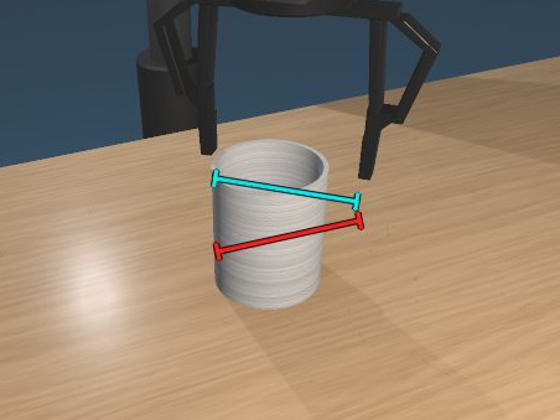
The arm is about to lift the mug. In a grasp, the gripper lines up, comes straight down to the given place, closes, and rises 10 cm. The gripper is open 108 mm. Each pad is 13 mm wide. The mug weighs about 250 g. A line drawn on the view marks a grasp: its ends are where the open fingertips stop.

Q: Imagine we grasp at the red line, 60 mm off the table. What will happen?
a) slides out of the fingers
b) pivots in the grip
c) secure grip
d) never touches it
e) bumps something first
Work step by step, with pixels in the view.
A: Open fingertips: (217, 251) and (359, 220)
Way in: clear.
The fingers overlap it by 37 mm from their tips.
They meet a corner or a slope.
That's too steep for friction to hold.
Answer: a
